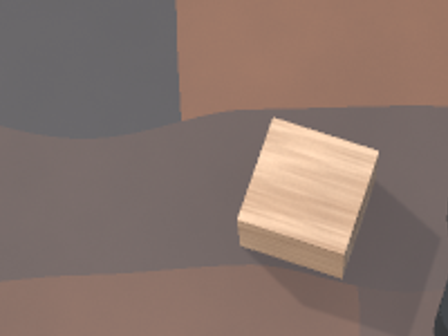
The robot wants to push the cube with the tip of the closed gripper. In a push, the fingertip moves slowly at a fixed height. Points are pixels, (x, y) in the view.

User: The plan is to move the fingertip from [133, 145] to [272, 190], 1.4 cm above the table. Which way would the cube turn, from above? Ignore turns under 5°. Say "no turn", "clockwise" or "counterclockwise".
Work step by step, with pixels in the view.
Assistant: In the view, it goes mostly right.
The center of mass is at [308, 199].
The push's line passes through the center of mass.
Pushing right, through the center of mass, slides it with almost no turn.
Answer: no turn
